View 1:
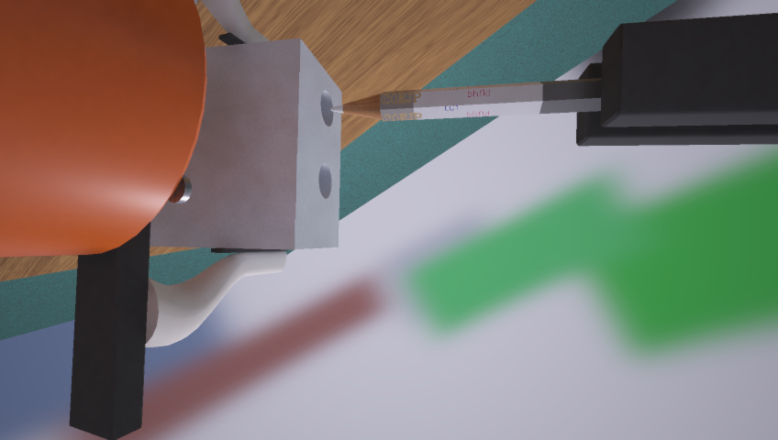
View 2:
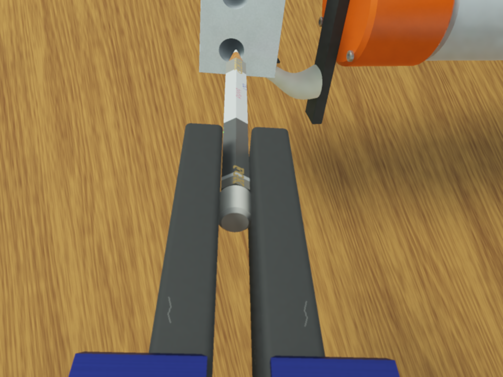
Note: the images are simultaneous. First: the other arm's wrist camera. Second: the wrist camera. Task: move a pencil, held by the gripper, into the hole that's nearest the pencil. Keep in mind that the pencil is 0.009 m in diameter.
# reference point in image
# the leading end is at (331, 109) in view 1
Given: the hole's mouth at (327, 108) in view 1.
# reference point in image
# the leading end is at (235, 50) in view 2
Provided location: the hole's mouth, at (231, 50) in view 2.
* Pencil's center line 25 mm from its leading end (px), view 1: (410, 105)
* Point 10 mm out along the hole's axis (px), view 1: (357, 107)
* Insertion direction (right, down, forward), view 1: [-0.98, -0.01, 0.19]
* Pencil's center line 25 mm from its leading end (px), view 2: (235, 77)
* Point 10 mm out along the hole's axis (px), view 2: (231, 60)
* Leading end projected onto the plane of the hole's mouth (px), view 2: (235, 48)
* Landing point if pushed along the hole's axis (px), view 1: (325, 109)
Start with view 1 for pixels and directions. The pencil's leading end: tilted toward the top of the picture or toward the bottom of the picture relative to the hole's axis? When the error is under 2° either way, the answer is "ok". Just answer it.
ok
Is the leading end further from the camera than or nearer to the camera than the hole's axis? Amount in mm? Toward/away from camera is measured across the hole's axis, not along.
2.1 mm nearer
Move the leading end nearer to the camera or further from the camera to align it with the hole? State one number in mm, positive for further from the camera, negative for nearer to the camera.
2.1
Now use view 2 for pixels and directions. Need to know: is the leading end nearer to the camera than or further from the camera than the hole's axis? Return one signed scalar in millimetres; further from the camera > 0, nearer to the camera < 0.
-0.9
